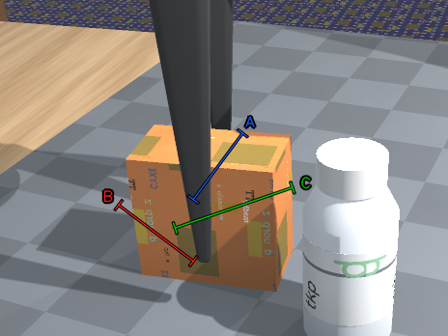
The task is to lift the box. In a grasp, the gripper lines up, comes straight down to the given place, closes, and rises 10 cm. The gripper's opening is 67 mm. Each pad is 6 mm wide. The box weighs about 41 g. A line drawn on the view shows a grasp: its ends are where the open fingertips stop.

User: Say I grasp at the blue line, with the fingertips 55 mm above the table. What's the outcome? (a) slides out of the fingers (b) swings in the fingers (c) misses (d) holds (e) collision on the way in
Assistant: d
